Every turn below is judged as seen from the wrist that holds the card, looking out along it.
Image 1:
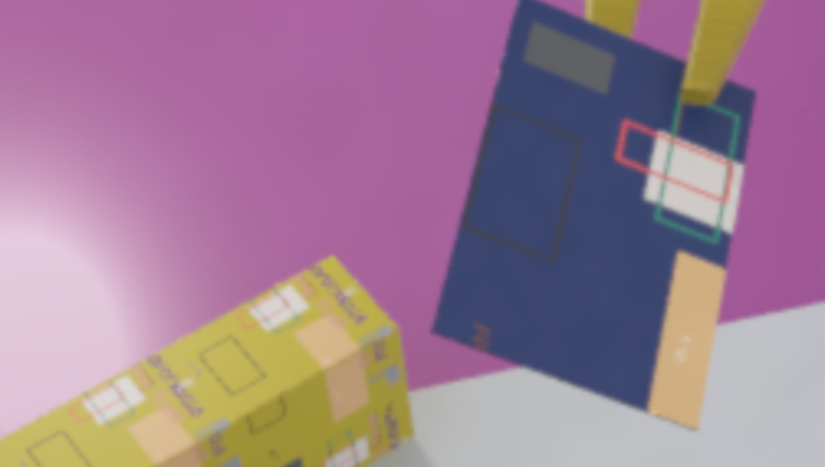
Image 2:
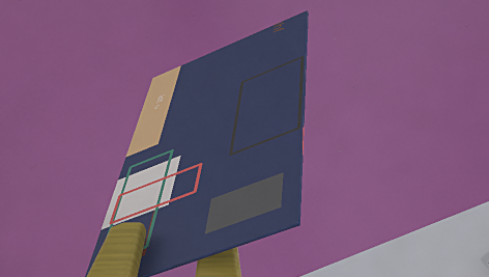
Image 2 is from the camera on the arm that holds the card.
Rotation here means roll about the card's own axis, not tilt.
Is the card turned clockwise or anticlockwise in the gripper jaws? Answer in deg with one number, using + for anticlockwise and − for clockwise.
23

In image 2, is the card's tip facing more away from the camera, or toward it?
Away
